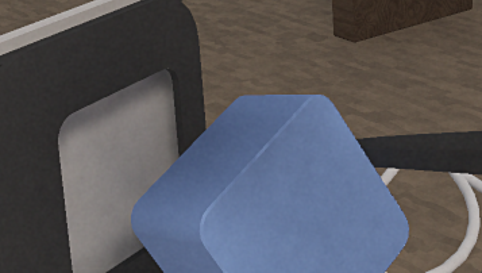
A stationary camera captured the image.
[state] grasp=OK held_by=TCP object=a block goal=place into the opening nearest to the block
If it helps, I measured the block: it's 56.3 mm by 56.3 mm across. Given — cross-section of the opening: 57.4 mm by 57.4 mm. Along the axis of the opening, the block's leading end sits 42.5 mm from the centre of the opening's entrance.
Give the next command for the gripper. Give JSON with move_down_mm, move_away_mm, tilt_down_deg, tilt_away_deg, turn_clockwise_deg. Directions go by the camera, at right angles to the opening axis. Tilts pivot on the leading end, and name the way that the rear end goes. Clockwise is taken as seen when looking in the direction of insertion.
{"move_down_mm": -5.6, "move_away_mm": -2.0, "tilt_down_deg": 3, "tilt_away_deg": 21, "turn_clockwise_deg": 23}
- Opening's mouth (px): (128, 175)
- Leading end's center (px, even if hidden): (237, 219)
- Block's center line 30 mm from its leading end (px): (299, 227)
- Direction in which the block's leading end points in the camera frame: [-0.63, 0.10, 0.77]
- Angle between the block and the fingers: 0°
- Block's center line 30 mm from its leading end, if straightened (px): (323, 239)
